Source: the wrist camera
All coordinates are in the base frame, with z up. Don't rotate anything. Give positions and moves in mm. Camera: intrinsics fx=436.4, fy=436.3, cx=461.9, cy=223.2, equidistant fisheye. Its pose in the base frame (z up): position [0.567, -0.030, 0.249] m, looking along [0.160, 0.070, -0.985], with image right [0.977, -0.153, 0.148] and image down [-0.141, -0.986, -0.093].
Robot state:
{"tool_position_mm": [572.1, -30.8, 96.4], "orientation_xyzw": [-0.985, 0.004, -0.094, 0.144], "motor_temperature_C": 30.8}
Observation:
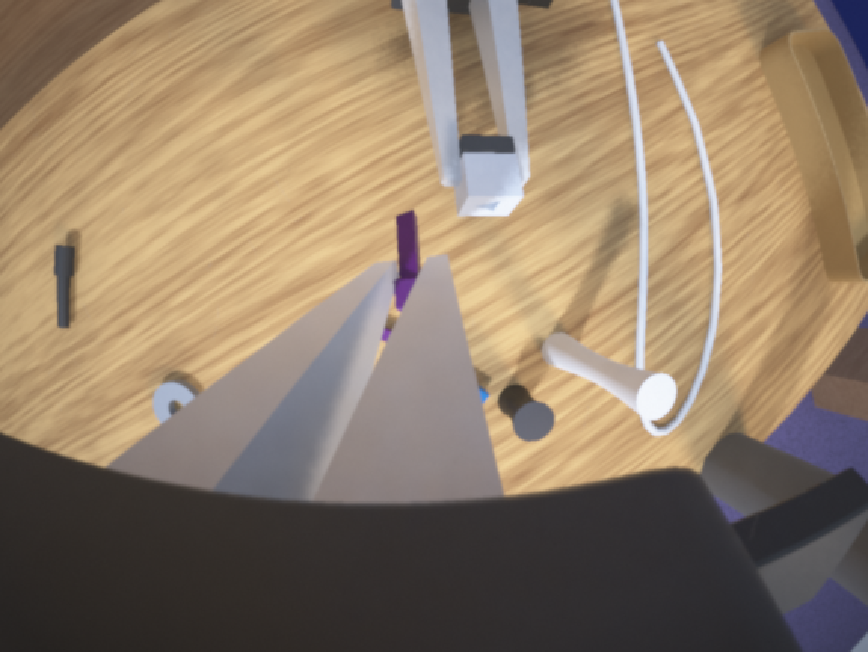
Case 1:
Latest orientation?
[-0.985, 0.004, -0.094, 0.144]
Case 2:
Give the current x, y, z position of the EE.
[572.1, -30.8, 96.4]
